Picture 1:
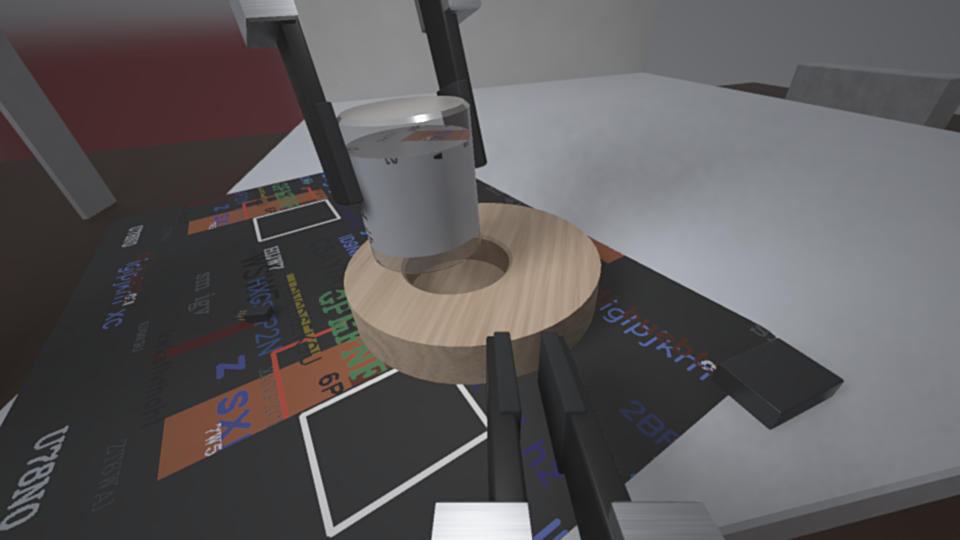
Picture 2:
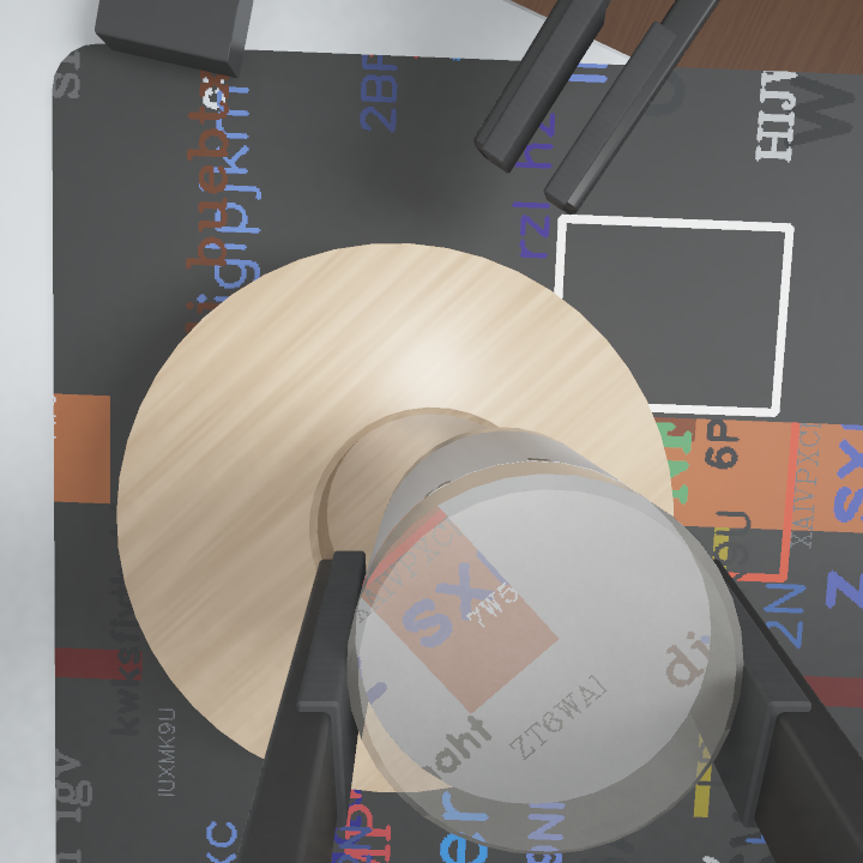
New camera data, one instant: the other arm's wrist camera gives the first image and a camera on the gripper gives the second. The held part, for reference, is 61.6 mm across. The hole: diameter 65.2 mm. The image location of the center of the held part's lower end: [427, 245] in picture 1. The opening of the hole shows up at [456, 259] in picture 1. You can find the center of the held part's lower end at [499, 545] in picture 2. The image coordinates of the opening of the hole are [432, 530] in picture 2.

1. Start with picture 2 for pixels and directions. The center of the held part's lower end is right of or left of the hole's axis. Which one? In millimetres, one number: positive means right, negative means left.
17.4

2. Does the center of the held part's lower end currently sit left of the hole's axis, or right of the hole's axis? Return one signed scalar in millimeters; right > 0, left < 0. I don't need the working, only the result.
17.4

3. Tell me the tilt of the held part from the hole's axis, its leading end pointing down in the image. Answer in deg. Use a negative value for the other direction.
-1

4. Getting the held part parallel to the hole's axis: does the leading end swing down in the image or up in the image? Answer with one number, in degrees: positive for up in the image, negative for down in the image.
-1

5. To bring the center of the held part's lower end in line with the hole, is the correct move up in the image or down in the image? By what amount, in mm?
Up, 0.2 mm

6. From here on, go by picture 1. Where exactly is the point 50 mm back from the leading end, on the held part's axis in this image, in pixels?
[412, 158]

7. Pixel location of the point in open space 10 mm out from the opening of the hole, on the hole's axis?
[455, 246]

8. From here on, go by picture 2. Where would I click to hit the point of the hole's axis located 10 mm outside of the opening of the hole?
[432, 538]

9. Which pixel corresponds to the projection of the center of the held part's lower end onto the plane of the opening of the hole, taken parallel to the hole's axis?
[493, 530]

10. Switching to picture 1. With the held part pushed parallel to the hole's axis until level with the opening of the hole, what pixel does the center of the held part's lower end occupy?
[432, 270]

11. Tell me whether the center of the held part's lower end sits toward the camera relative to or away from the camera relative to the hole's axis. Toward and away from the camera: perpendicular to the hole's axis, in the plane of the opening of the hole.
Toward
